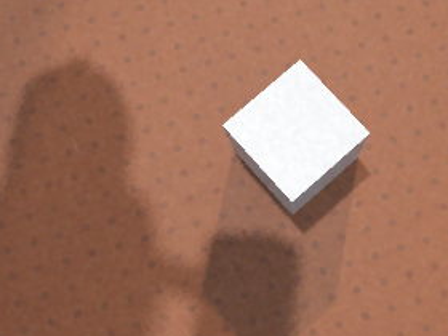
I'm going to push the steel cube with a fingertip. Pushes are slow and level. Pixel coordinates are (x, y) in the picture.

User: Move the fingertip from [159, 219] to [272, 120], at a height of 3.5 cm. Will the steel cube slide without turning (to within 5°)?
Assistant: No.
